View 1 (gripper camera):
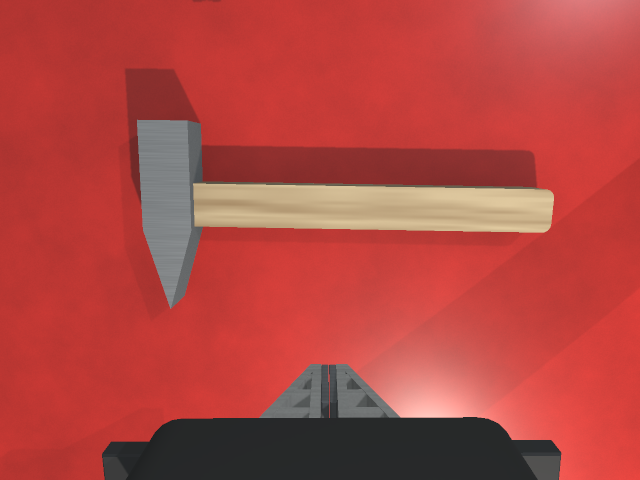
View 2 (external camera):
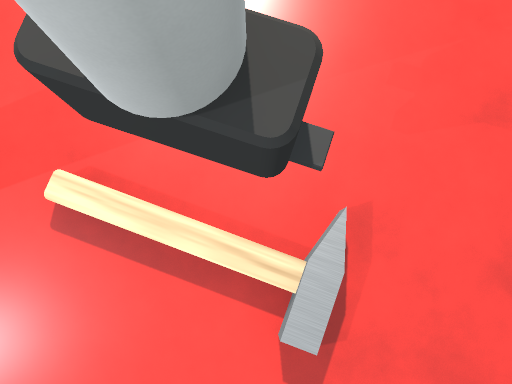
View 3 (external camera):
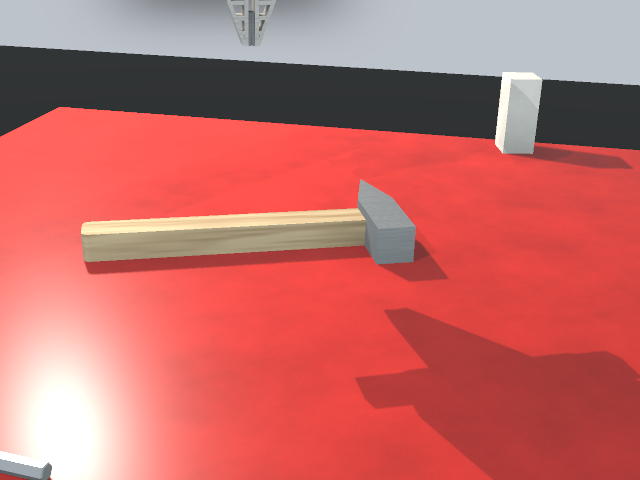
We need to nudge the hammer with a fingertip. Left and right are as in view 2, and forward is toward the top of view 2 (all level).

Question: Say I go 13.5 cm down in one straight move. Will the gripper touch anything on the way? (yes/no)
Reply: no
